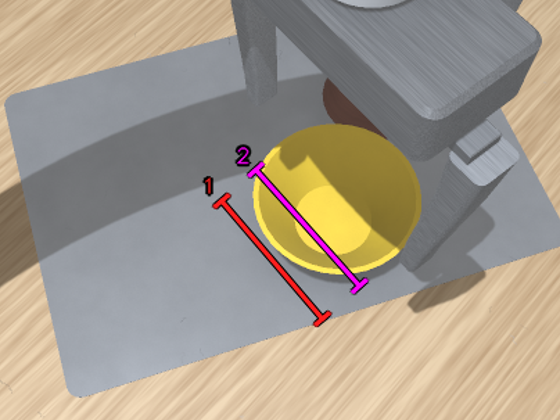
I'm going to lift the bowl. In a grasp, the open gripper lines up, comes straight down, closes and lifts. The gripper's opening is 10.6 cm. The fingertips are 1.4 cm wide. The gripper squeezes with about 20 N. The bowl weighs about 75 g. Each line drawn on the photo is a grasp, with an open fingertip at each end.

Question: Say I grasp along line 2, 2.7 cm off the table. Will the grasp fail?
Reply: No.
